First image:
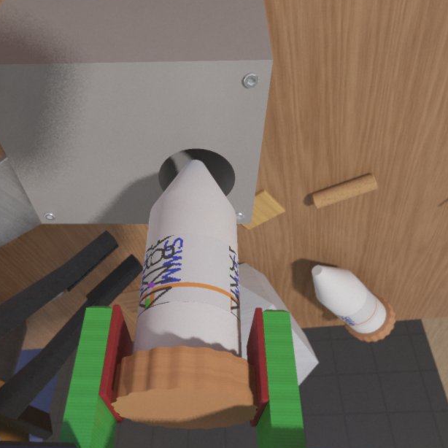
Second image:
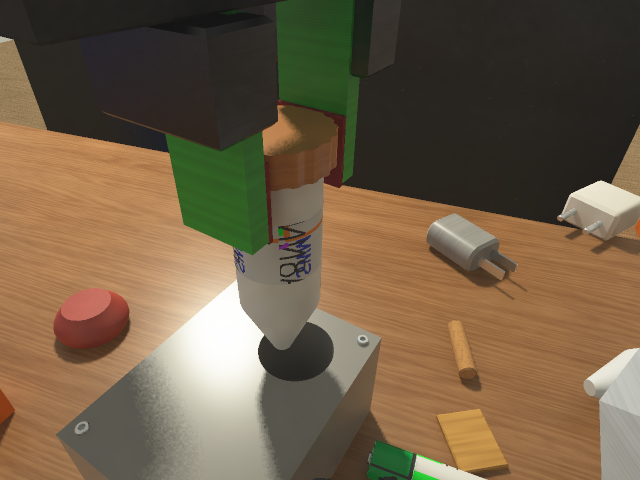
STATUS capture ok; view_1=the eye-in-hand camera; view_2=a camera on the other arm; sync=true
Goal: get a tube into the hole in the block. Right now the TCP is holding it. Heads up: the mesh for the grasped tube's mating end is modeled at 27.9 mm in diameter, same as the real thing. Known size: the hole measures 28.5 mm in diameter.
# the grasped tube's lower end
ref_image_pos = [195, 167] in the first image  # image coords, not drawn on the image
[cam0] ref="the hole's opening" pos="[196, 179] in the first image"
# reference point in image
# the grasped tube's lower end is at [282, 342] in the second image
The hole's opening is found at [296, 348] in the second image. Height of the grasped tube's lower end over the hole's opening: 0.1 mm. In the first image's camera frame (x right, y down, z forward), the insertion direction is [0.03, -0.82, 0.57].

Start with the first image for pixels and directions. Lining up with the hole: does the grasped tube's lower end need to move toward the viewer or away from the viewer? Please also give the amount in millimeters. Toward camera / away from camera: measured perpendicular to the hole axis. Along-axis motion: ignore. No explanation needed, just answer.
5.9 mm away

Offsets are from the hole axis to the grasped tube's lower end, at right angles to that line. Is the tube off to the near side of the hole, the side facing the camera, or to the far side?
near

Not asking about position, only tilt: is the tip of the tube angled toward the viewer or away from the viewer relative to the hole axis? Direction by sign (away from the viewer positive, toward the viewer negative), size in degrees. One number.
0
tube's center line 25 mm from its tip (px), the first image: [192, 220]
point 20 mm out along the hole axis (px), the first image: [195, 220]
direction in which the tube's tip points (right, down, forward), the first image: [0.03, -0.82, 0.57]
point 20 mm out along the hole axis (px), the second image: [295, 311]
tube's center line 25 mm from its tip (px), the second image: [280, 294]
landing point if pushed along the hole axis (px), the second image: [282, 342]
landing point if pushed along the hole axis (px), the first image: [195, 167]
